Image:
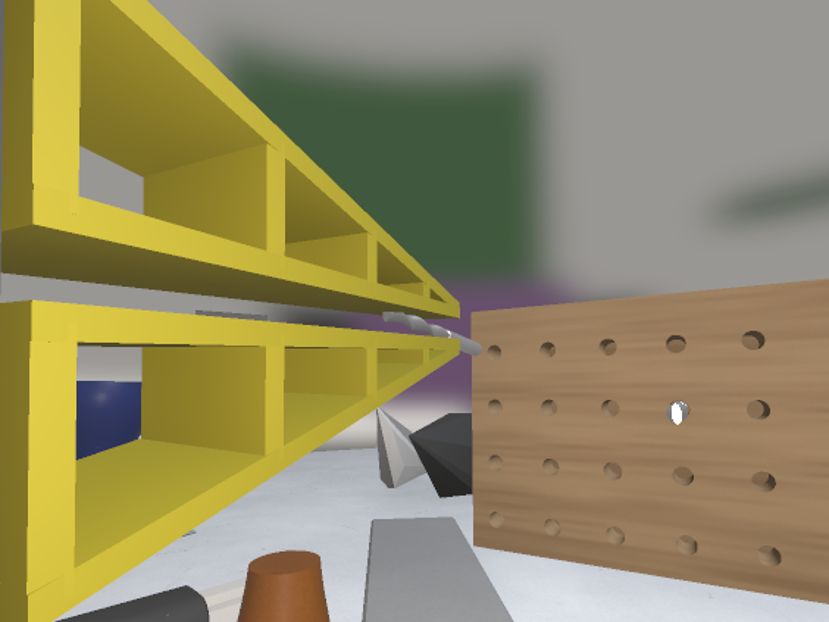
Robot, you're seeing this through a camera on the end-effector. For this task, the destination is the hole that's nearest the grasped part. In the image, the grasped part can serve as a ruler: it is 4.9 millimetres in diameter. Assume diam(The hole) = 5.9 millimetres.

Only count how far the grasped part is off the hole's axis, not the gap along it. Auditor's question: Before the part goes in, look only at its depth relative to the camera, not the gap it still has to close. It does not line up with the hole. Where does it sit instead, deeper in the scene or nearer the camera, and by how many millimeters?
Deeper in the scene, 1 mm
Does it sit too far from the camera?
Yes.
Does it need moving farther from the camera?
No.
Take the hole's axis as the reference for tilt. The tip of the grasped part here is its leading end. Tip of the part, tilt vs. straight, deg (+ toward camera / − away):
3°
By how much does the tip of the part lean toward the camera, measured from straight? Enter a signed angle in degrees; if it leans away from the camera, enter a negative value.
3°
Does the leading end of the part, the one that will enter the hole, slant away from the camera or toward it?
toward
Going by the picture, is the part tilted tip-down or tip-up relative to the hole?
tip-down
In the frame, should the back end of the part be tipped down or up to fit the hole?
down
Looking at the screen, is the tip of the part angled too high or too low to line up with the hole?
Too low
